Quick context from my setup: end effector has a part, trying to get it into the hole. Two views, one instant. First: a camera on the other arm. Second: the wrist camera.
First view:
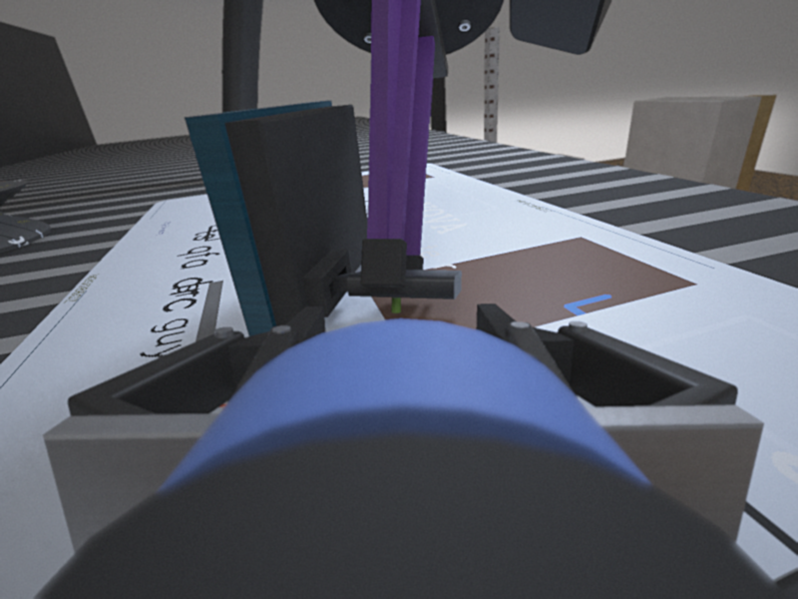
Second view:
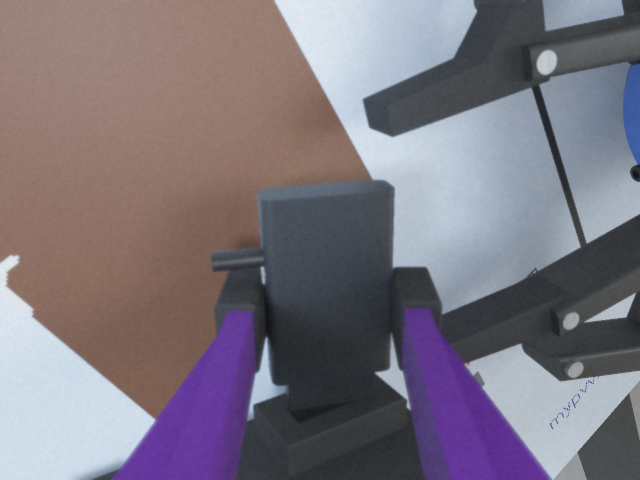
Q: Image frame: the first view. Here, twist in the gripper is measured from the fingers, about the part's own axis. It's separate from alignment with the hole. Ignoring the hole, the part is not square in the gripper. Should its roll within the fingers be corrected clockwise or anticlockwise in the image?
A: Clockwise

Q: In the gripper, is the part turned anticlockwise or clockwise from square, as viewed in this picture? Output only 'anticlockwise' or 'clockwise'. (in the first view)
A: anticlockwise

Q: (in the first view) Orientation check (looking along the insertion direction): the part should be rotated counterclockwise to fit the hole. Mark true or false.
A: True

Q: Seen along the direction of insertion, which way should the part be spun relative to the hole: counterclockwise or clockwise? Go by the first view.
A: It should be spun counterclockwise.
